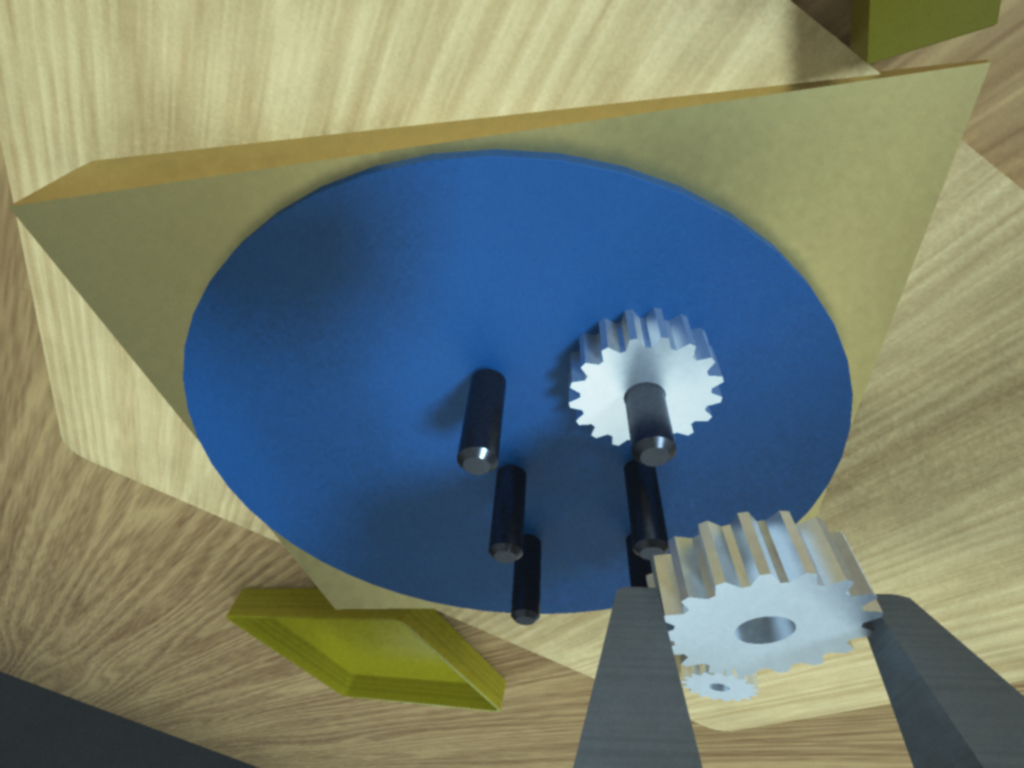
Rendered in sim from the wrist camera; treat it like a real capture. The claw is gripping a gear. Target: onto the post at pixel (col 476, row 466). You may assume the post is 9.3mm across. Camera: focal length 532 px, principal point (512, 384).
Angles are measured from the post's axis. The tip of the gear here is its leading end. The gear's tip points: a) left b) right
a

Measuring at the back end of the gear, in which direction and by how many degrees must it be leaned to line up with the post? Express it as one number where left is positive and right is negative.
+2°

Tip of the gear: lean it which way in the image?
Right

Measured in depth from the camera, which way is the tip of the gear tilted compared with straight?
Away from the camera

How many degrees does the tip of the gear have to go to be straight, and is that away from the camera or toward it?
2°, toward the camera

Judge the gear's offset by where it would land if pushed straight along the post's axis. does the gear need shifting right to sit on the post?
no

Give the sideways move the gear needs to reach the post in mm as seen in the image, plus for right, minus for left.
-52 mm

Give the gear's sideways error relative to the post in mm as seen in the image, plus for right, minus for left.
+52 mm
